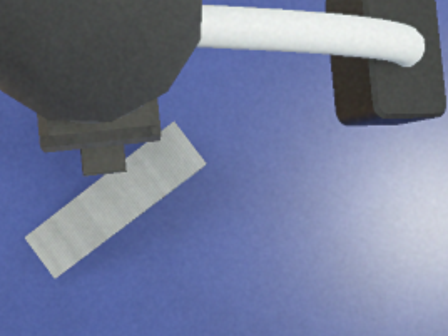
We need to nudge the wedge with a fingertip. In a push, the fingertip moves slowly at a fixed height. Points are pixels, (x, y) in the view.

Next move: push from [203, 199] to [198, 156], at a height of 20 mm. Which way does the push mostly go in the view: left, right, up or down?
up

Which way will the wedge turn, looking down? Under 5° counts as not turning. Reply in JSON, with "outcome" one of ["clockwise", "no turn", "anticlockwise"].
{"outcome": "anticlockwise"}
